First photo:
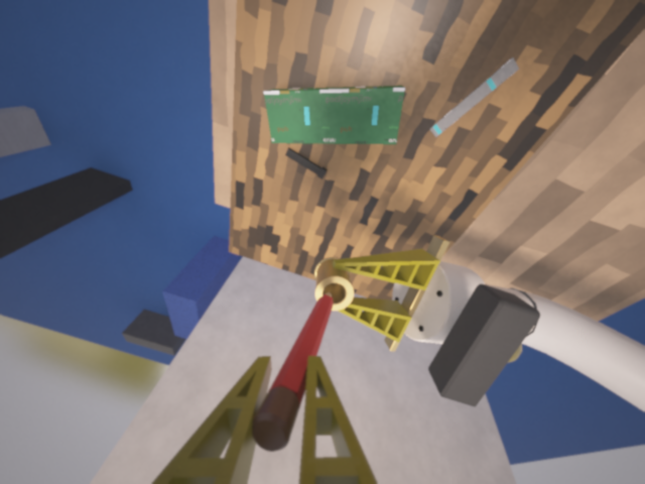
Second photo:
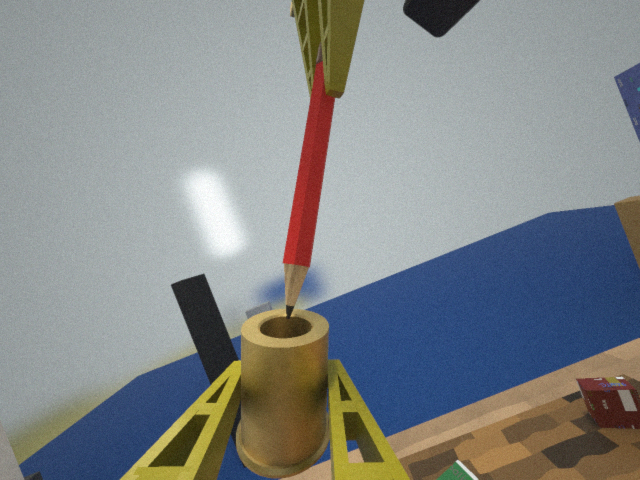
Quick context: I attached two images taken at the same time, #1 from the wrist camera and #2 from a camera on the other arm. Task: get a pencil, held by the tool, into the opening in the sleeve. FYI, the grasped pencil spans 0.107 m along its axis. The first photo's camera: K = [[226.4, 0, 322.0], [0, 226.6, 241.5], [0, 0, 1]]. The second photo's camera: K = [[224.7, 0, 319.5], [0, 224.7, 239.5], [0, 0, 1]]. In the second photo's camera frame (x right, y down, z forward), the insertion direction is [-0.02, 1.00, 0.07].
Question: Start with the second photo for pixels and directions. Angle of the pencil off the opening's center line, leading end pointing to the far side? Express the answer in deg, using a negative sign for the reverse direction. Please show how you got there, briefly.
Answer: If it were straight, the pencil would be seen about 67° from end-on
It's seen about 79° from end-on
Its tail end leans 79 - 67 = 12° to the far side, so its leading end points to the near side
So: -12
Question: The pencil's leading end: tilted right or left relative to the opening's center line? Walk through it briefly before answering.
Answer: Leading end at (288, 318)
50 mm back along its center line: (310, 178)
If it were straight, that would be at (290, 165)
The difference has a component of 21.7 px right
At about 2.92 px/mm, that's 21.7 / 2.92 = 7.4 mm
Its tail end leans asin(7.4 / 50) = 9° that way, so its leading end points left
So: Left
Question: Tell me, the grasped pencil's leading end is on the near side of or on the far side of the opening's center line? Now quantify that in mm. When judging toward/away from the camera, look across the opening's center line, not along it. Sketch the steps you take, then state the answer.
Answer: The second photo: leading end at (288, 318), opening at (286, 324)
The first photo: leading end at (329, 292), opening at (334, 294)
Let g be the gap along the axis, d the offset away from the second photo's camera, and s the offset to the right in the second photo
s ≈ 0.5 mm
In the second photo it looks 1.7 mm out along the axis: 0.91 g + 0.41 d = 1.7
In the first photo it looks -3.3 mm across the axis (right is positive): -0.96 d + 0.29 s = -3.3
Solving: g = 0.3 mm, d = 3.6 mm
So: Far side, 3.6 mm
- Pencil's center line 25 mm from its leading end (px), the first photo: (324, 306)
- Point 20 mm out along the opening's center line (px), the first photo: (336, 310)
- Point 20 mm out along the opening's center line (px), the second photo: (287, 261)
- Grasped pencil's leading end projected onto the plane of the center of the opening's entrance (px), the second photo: (288, 319)
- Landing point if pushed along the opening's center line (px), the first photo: (329, 292)
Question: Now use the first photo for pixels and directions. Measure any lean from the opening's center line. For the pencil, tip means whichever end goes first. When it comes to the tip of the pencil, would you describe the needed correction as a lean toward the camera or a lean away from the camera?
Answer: Toward
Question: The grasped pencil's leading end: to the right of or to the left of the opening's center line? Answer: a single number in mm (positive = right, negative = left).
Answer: -3.3
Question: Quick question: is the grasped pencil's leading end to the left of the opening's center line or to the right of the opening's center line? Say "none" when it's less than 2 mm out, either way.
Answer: Left
